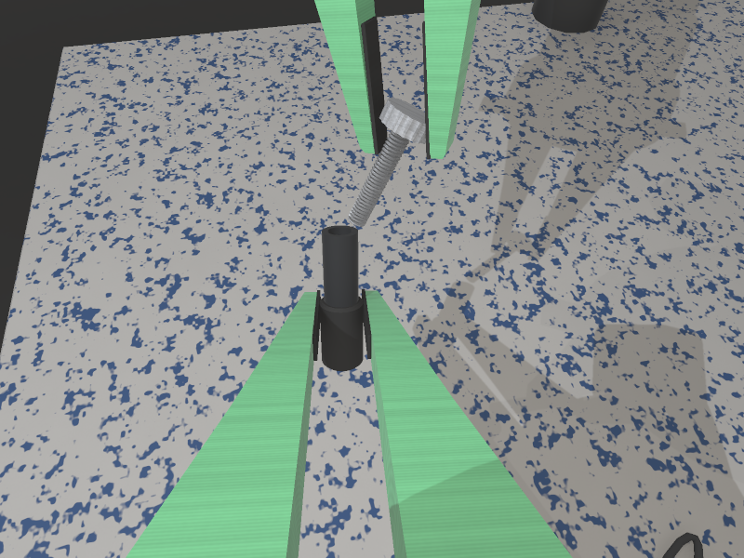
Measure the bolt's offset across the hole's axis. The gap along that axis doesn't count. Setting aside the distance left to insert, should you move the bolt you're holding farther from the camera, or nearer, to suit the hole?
Nearer

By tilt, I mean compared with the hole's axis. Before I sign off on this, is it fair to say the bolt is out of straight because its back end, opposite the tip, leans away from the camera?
No

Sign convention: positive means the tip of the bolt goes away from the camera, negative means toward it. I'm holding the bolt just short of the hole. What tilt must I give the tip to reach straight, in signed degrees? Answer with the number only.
-13.2

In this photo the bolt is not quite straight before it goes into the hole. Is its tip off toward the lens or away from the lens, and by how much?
Away from the lens, 13.2°

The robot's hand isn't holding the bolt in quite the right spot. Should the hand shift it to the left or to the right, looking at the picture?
It should shift it to the left.

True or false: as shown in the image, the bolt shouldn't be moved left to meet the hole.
False

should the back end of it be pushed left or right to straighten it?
left

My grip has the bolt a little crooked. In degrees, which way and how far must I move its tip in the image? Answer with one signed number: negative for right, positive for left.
-24.3°
